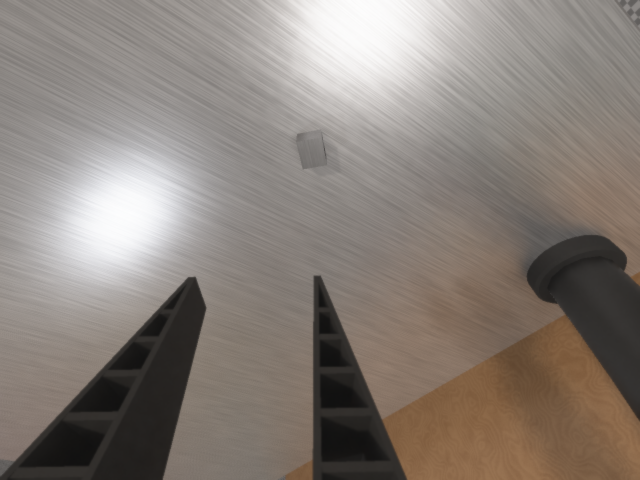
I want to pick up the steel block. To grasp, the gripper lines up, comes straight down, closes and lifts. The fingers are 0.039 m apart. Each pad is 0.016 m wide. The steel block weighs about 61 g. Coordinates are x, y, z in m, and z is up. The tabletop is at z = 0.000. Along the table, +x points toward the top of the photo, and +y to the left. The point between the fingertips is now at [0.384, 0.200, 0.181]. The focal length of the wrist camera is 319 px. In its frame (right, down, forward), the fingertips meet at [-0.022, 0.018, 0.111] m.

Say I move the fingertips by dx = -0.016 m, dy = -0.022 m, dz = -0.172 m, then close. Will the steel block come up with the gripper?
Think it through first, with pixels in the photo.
Open fingertips: [292, 141] and [341, 140]
Their height above the table: 0.009 m
Way in: clear.
The fingers overlap it by 0.008 m from their tips.
Width at the pads: 0.021 m
Once gripped, the pads press on it head-on.
Weight: about 61 g
Center of mass: [311, 149], 0.007 m horizontally from the middle of where it's gripped
The pads can hold that.
Answer: Yes

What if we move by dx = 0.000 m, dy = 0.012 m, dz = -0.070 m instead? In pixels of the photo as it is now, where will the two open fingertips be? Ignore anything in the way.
[215, 190] and [290, 189]

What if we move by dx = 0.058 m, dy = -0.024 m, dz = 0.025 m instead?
[220, 176] and [444, 174]
